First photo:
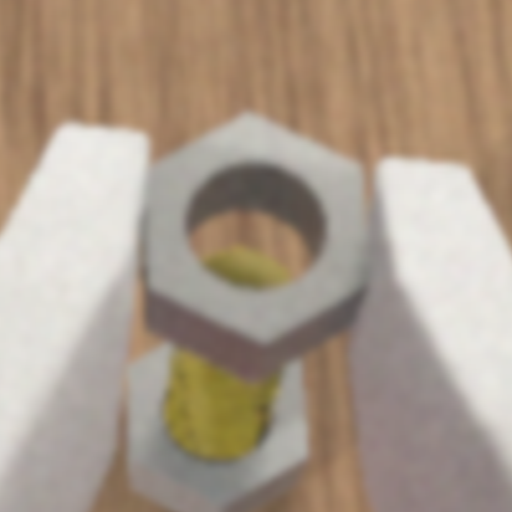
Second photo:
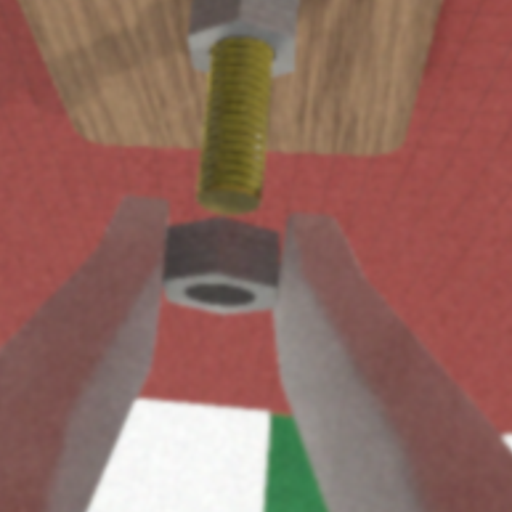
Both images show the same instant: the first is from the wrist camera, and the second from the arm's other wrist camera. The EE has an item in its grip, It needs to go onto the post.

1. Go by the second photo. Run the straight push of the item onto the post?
Yes. It's lined up and straight, so guide it straight on.
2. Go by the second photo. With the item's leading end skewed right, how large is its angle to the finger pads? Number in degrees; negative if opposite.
0
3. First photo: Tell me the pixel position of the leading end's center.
[246, 272]
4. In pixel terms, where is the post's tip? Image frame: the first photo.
[240, 302]
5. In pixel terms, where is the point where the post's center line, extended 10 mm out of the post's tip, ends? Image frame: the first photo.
[249, 258]
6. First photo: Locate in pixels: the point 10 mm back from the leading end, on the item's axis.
[256, 226]
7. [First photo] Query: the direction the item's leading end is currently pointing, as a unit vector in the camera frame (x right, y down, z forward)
[-0.01, 0.39, 0.92]
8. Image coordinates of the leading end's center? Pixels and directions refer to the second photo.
[225, 239]
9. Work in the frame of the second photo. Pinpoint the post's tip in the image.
[228, 202]
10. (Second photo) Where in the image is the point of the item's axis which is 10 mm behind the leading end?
[220, 294]
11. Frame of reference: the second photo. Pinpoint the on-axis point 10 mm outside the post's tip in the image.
[223, 256]
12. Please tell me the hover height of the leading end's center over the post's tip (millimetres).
6.9 mm
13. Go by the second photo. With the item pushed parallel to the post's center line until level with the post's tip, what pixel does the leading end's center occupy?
[228, 202]
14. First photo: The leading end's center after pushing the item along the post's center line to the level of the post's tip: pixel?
[240, 302]
